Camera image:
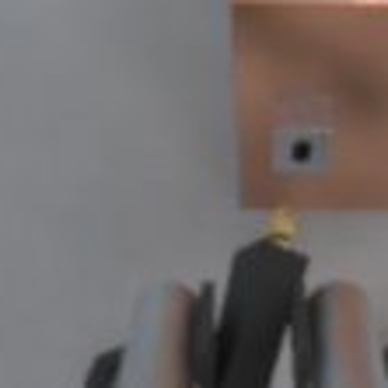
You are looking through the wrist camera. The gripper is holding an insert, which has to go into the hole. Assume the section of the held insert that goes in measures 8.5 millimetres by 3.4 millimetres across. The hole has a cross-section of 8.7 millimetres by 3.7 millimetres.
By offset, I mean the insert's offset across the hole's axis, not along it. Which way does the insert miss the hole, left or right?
left

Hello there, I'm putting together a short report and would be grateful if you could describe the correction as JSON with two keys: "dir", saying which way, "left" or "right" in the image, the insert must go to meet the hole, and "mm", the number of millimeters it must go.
{"dir": "right", "mm": 4}

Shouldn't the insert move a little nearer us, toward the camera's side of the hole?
No

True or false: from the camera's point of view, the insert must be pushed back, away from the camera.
True

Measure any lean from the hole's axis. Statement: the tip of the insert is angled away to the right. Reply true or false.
true

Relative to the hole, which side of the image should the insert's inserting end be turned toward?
Left
